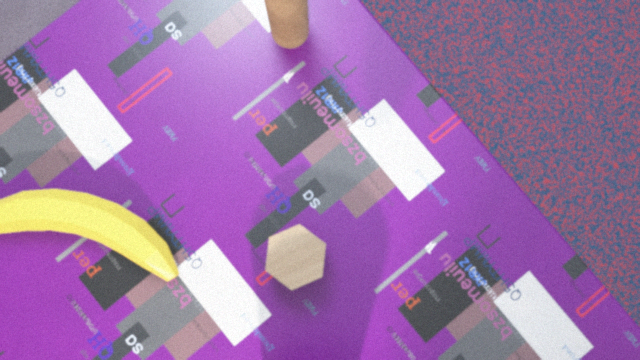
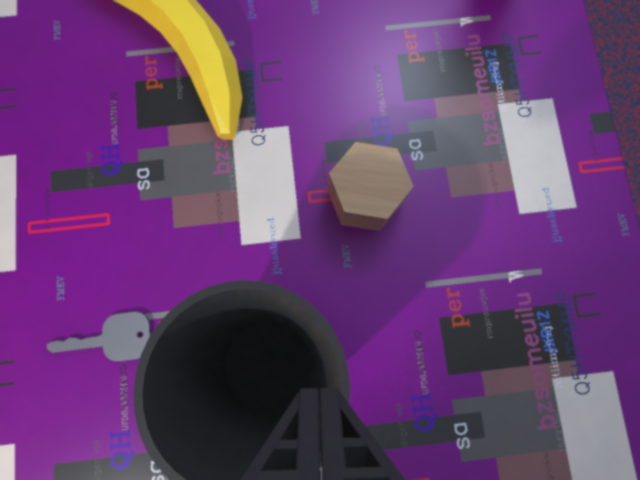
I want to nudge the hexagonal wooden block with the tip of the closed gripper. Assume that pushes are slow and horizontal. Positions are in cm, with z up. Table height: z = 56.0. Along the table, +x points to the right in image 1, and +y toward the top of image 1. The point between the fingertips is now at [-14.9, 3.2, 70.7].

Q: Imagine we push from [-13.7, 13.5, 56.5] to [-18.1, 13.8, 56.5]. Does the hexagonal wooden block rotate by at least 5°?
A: No
